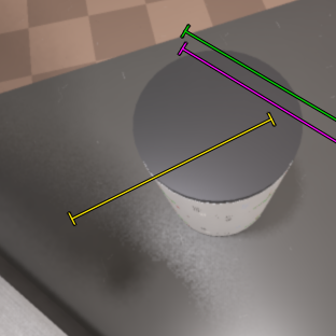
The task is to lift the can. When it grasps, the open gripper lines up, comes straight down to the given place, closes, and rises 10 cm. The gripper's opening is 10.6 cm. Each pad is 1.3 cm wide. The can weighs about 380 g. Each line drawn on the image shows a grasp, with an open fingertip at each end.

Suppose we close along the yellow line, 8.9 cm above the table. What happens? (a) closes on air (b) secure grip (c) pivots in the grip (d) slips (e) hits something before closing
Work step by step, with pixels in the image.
Open fingertips: (71, 218) and (271, 119)
Way in: a finger hits the can at (288, 108).
Answer: e
